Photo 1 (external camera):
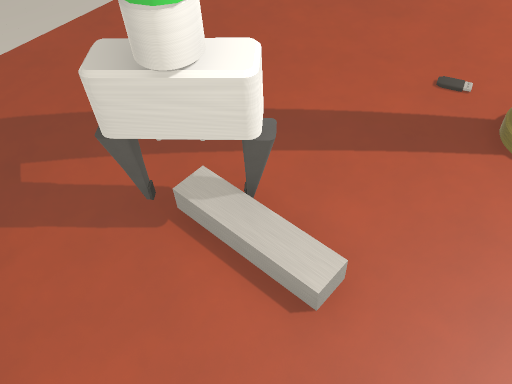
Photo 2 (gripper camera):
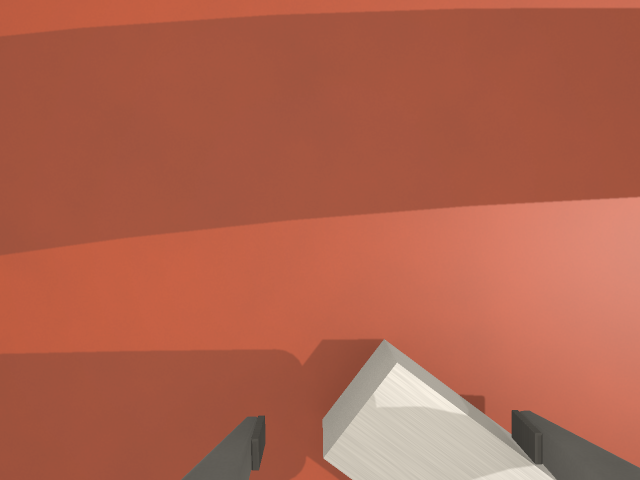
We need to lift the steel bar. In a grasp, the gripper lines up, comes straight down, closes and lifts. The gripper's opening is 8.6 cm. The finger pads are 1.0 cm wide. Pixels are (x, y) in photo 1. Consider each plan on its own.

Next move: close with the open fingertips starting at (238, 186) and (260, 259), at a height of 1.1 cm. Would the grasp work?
No

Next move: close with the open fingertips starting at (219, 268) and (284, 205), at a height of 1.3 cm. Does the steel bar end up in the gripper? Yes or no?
Yes

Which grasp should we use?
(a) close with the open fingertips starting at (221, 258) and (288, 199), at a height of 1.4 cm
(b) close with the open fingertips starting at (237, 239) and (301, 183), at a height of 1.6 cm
(a)

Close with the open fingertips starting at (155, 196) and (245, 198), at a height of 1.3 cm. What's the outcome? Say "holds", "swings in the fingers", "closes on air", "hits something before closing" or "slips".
slips

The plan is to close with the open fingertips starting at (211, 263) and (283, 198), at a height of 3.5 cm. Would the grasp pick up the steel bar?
No.

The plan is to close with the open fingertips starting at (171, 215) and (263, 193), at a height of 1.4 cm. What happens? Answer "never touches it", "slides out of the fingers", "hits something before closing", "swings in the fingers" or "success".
swings in the fingers

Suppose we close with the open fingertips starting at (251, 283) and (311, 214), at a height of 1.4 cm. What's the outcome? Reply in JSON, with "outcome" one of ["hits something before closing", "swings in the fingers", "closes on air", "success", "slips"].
{"outcome": "swings in the fingers"}

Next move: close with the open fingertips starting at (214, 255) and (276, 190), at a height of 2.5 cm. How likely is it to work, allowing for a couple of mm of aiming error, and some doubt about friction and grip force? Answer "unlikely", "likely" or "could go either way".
could go either way

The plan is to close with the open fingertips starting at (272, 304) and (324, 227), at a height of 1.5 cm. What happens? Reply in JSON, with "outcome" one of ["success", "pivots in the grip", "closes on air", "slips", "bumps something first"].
{"outcome": "pivots in the grip"}
